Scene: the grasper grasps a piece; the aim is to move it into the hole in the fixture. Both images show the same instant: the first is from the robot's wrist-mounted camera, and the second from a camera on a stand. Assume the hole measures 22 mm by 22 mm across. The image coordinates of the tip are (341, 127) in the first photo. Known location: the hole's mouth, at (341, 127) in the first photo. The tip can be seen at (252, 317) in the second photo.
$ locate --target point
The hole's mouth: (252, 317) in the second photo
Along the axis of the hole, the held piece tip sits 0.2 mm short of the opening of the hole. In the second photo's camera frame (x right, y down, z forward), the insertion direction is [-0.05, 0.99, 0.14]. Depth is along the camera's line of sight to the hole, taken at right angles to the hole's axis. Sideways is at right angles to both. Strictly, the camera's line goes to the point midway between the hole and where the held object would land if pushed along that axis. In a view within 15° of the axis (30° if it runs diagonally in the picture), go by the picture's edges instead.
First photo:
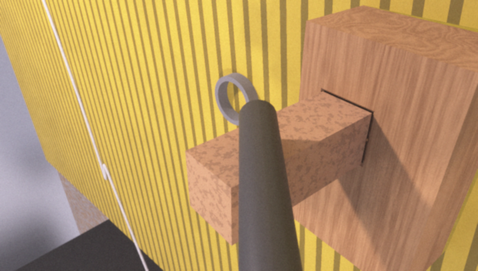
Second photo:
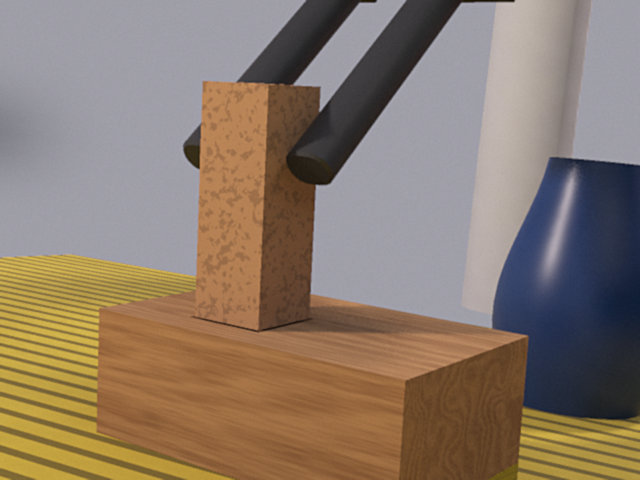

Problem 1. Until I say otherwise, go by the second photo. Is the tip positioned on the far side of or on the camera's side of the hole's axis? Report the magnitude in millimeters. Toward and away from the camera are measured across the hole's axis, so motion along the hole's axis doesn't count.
0.0 mm
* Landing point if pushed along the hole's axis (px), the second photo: (252, 317)
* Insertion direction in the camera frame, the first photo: [0.77, -0.34, 0.53]
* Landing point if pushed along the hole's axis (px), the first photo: (341, 127)
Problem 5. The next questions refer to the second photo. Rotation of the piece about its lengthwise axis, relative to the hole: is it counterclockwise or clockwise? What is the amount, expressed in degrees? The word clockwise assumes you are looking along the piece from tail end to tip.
0 degrees
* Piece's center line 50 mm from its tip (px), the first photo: (239, 181)
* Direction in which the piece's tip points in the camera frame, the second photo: [-0.05, 0.99, 0.14]
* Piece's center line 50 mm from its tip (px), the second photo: (260, 129)
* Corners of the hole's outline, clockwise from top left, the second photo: (194, 316), (247, 305), (310, 318), (258, 331)
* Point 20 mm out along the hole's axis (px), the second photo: (255, 244)
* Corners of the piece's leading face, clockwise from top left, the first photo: (322, 91), (371, 113), (360, 163), (316, 139)
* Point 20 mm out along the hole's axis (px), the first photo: (305, 146)
